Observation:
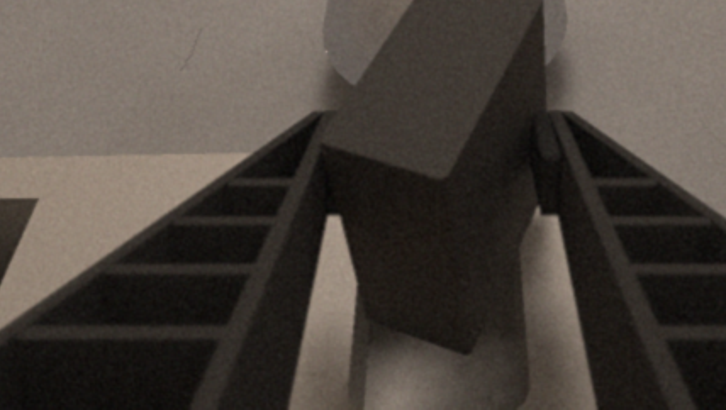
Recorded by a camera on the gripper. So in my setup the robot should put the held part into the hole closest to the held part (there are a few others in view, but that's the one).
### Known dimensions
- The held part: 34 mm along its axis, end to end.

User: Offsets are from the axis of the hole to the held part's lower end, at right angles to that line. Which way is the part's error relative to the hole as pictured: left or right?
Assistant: Right
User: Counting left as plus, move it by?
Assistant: 3 mm
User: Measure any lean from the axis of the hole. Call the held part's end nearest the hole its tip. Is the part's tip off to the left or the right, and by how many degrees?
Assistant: The right, 4°
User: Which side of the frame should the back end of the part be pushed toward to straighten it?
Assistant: Right
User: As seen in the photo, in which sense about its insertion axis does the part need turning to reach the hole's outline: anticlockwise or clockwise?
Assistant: anticlockwise
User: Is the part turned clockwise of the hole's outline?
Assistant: Yes.
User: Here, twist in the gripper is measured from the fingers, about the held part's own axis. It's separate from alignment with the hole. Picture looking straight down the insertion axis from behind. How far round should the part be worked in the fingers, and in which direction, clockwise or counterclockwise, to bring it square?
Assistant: 24° counterclockwise
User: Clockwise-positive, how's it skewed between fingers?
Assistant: +24°
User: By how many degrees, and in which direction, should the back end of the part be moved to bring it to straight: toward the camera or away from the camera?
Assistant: 6°, away from the camera
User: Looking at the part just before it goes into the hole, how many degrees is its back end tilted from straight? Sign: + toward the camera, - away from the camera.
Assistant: +6°
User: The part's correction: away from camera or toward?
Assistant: Toward the camera.
